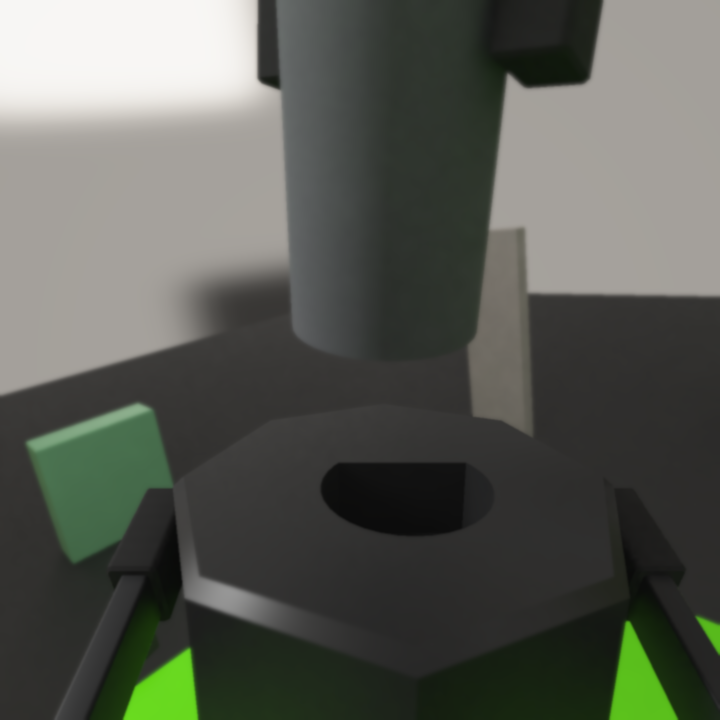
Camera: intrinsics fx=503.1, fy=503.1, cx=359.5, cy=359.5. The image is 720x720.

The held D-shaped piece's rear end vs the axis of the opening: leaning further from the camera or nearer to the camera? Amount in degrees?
10 degrees nearer
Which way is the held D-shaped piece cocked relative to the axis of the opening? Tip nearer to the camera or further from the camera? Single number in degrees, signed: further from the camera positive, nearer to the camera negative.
10
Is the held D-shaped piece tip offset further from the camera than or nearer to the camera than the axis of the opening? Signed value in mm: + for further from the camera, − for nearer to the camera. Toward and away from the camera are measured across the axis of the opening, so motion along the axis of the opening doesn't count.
1
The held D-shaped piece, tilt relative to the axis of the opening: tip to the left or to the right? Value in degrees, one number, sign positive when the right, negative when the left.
-1
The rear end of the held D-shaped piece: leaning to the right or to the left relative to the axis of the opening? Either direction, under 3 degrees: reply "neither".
neither
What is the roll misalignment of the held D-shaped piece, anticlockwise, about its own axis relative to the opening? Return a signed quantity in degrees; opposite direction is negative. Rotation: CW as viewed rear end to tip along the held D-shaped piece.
35
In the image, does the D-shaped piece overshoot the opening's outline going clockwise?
No.
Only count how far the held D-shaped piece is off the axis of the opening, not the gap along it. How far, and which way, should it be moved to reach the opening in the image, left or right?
4 mm right
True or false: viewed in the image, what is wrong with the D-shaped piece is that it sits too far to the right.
False
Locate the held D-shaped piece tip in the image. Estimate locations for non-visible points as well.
[384, 322]
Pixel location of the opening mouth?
[406, 485]
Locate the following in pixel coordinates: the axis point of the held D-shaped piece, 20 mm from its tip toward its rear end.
[388, 185]
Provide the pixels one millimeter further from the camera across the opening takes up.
3.0
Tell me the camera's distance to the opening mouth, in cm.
8.6 cm
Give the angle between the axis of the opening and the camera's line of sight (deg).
61
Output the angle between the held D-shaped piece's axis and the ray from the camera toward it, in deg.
69
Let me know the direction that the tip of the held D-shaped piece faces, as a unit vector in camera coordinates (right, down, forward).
[-0.01, 0.91, 0.42]
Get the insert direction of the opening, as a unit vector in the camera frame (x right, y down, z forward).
[0.00, 0.97, 0.26]
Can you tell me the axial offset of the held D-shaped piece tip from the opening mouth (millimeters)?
27
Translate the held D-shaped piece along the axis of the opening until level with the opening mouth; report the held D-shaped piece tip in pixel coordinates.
[382, 480]
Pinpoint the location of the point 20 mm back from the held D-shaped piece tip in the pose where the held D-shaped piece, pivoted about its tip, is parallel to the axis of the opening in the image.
[385, 185]
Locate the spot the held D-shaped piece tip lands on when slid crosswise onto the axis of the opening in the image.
[410, 324]
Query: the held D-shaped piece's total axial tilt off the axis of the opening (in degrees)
10
